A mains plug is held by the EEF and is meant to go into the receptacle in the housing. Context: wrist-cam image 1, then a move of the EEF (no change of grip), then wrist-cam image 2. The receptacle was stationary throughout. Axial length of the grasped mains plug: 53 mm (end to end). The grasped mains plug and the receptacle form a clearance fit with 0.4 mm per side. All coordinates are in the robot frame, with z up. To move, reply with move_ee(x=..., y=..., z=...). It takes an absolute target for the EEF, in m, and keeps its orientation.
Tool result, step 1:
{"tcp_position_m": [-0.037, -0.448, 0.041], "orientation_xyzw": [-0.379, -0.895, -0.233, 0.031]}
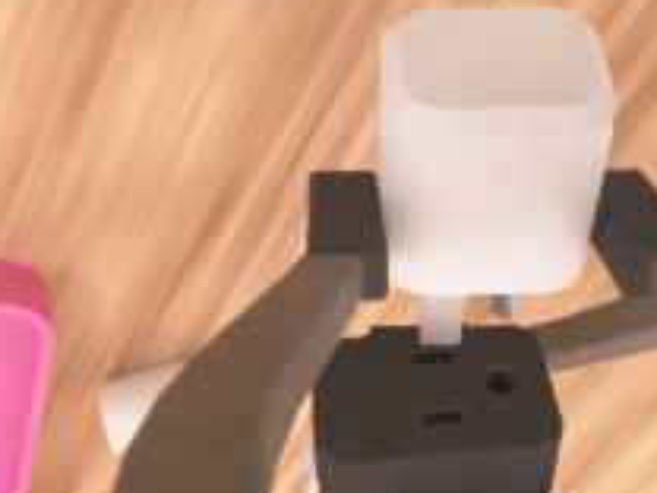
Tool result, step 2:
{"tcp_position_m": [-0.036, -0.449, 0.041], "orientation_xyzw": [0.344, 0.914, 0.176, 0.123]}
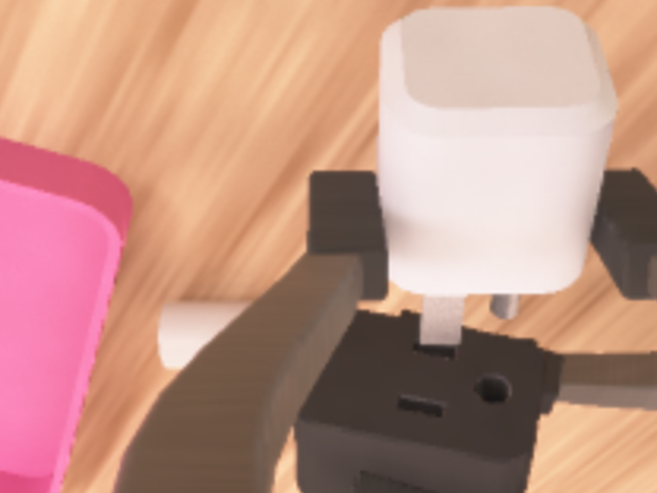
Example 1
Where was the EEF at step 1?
[-0.037, -0.448, 0.041]
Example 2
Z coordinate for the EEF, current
0.041
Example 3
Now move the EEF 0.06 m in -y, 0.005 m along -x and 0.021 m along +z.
move_ee(x=-0.041, y=-0.509, z=0.062)
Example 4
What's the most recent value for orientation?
[0.344, 0.914, 0.176, 0.123]
